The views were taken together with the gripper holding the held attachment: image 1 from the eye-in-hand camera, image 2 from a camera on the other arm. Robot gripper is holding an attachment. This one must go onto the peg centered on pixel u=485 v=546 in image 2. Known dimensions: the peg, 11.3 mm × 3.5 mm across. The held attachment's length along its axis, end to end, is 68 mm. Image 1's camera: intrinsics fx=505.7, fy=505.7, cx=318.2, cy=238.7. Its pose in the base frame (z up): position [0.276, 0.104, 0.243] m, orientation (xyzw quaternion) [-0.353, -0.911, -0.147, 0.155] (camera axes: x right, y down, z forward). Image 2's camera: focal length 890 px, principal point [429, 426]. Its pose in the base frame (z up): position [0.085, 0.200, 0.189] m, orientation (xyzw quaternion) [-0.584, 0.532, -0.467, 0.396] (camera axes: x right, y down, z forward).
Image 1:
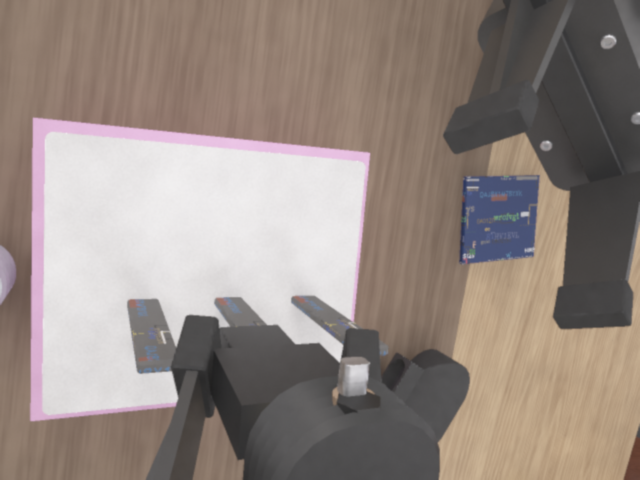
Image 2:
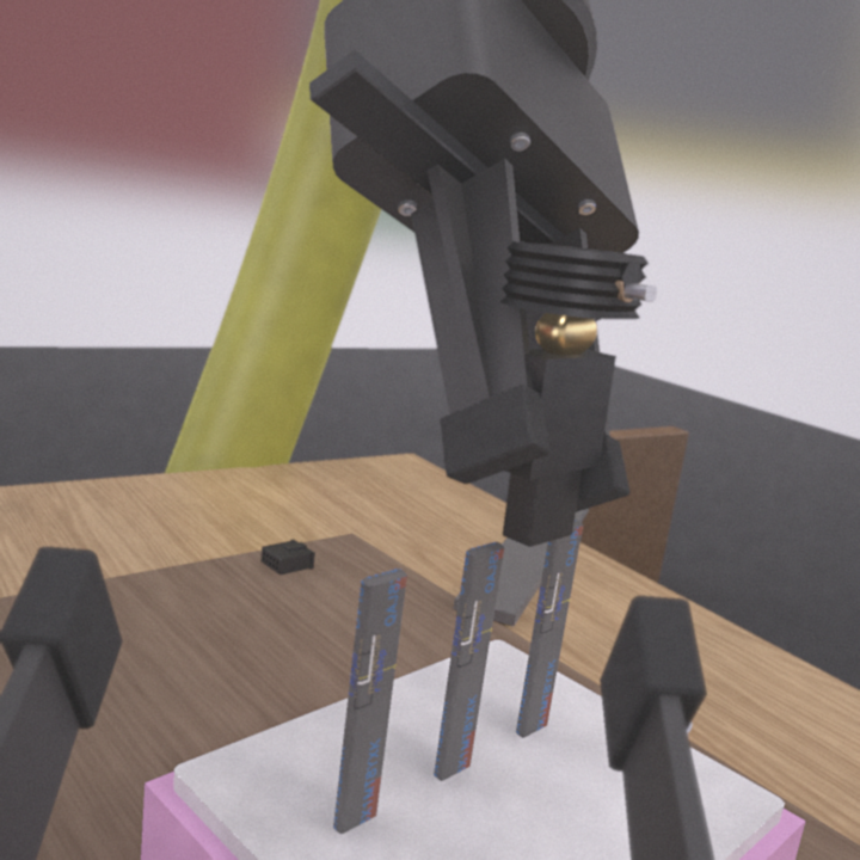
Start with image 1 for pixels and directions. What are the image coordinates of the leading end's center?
[248, 340]

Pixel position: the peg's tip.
[276, 359]

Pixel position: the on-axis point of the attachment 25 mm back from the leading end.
[276, 381]

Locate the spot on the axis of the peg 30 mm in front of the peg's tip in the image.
[315, 406]

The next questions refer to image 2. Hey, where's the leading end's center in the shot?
[537, 535]

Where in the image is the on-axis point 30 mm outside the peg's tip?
[504, 424]

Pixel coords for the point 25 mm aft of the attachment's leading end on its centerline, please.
[551, 434]

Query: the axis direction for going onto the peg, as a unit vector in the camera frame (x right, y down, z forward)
[-0.12, 0.96, 0.25]

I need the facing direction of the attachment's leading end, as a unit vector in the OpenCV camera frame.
[-0.11, 0.97, 0.23]

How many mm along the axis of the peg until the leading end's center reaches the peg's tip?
4 mm

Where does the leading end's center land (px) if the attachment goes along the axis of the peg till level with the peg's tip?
[535, 549]

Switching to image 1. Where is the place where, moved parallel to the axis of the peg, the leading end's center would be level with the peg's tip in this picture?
[245, 336]

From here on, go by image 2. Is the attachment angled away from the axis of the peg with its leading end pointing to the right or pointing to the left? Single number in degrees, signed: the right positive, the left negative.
1

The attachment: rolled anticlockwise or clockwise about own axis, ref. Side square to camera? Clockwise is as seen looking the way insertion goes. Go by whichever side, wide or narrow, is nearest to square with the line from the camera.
Clockwise

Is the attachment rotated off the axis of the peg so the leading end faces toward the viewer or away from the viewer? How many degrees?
Toward, 1 deg

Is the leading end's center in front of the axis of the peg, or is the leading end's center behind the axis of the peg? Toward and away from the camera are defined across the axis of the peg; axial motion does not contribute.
Behind

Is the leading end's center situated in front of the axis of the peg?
No

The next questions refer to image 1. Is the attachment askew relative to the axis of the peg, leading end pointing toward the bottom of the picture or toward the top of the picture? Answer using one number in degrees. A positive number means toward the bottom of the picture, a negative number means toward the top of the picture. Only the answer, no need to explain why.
-2

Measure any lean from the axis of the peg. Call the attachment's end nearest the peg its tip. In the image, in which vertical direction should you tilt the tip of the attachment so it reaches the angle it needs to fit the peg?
Down
